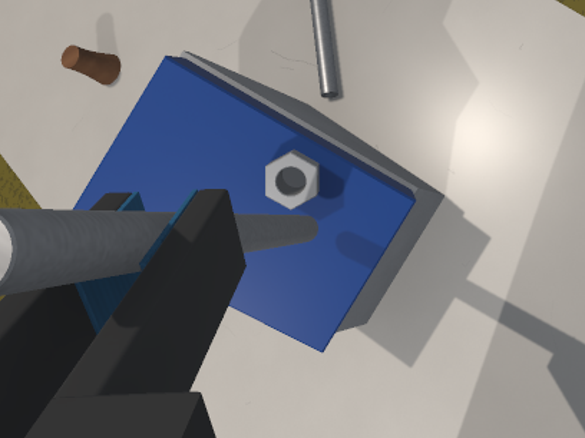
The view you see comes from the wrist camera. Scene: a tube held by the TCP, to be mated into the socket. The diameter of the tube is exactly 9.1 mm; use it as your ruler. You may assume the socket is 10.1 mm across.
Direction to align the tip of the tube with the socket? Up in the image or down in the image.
up
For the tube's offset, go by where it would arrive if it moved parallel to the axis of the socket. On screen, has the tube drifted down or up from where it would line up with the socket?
Down
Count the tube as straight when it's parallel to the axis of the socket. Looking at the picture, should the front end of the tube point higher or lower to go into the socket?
higher
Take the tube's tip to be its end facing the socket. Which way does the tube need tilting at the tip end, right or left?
Left
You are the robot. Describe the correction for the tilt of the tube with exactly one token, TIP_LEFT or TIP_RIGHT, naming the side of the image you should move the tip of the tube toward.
TIP_LEFT
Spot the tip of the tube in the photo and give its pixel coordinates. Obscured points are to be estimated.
(304, 228)
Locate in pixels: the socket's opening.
(291, 181)
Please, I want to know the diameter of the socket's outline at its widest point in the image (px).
30 px
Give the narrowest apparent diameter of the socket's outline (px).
28 px
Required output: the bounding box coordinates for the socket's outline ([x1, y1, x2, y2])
[276, 167, 305, 195]
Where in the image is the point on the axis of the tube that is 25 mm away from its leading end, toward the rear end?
(283, 230)
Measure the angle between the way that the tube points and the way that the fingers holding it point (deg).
35 deg
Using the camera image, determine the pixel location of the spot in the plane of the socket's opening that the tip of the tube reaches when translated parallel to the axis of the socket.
(306, 224)
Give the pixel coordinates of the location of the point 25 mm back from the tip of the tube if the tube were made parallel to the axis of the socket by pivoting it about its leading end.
(296, 251)
